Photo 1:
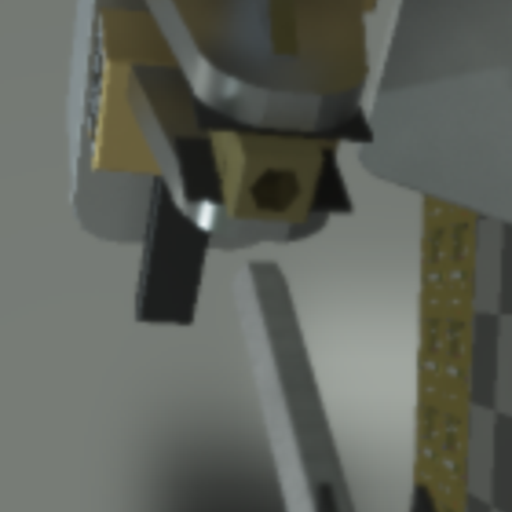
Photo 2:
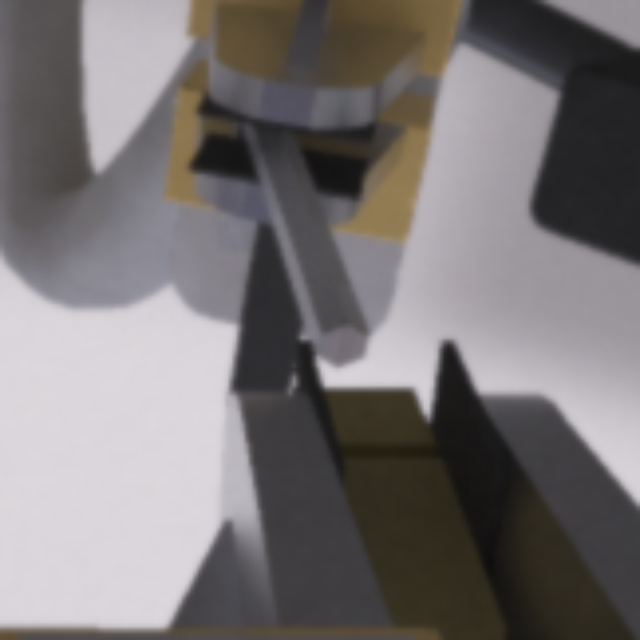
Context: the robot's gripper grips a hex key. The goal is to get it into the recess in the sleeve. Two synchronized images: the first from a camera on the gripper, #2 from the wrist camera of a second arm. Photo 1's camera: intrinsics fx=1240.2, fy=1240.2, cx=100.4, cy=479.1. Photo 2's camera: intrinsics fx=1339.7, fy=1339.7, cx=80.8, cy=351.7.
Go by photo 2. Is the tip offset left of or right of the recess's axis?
right
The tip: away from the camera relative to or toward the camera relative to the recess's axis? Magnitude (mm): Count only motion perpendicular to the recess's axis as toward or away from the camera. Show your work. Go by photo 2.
Photo 2: tip at [343, 346], recess at [348, 438]
Photo 1: tip at [258, 278], recess at [275, 190]
Let g be the gap along the axis, d the offset away from photo 2's camera, and s the offset to the right in photo 2
s ≈ 1.6 mm
In photo 2 it looks 7.9 mm out along the axis: 0.58 g - 0.81 d + 0.01 s = 7.9
In photo 1 it looks -3.7 mm across the axis (right is positive): -0.72 d + 0.69 s = -3.7
Solving: g = 22.9 mm, d = 6.7 mm
Answer: away, 6.7 mm
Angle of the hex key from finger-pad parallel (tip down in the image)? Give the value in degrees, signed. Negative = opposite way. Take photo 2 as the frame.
6
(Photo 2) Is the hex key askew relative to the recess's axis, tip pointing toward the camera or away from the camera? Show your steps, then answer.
Tip at [343, 346]
30 mm back along its center line: [290, 195]
If it were straight, that would be at [300, 205]
The difference has a component of 12.4 px toward the camera
At about 8.48 px/mm, that's 12.4 / 8.48 = 1.5 mm
Its back end leans asin(1.5 / 30) = 3° that way, so its tip points away from the camera
Answer: away
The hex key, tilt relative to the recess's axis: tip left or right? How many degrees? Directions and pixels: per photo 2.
right, 1°
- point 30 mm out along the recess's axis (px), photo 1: [322, 359]
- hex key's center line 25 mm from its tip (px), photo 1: [309, 467]
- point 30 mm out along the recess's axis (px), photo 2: [296, 251]
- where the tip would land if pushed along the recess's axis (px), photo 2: [391, 505]
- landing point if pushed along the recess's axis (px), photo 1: [229, 156]
